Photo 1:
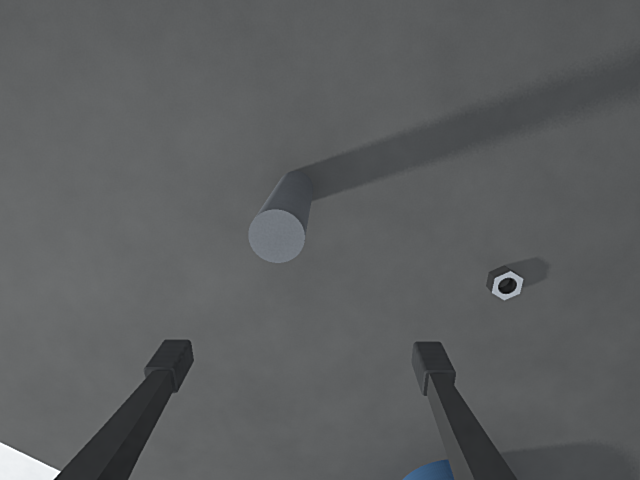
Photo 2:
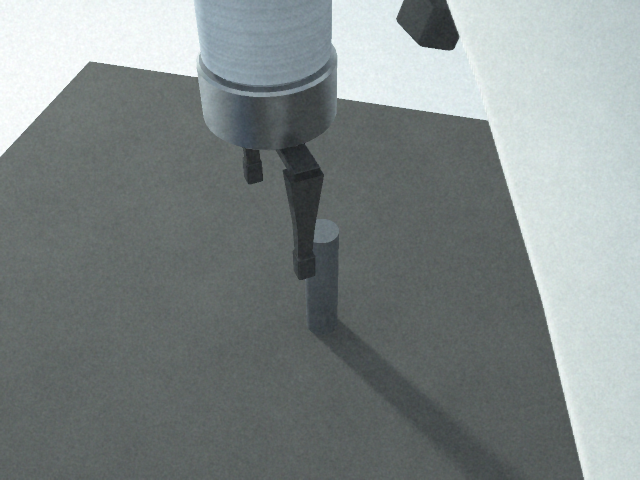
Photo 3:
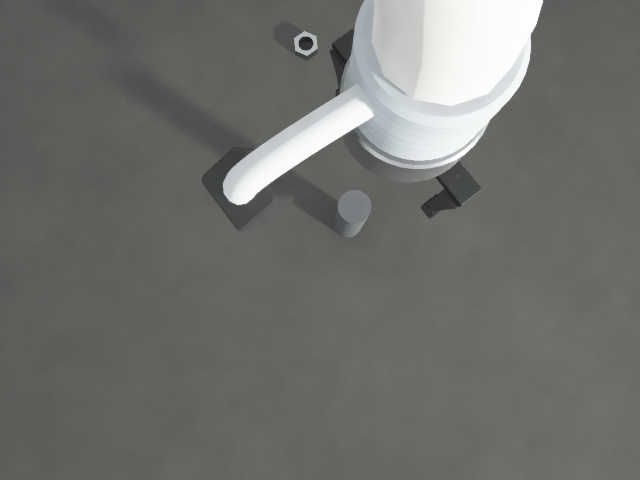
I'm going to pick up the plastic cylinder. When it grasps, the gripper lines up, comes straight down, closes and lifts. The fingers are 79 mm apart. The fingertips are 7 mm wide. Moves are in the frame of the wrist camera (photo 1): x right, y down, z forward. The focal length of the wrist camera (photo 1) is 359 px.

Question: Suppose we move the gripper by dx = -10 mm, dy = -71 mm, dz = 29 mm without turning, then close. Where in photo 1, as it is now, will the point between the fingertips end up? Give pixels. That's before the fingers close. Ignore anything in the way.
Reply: (282, 170)

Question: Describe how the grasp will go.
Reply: The fingers miss it, and close on air.

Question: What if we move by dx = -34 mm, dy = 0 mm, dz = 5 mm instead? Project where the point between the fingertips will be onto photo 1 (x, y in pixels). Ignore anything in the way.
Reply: (211, 347)

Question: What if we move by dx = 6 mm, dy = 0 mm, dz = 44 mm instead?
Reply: (319, 323)
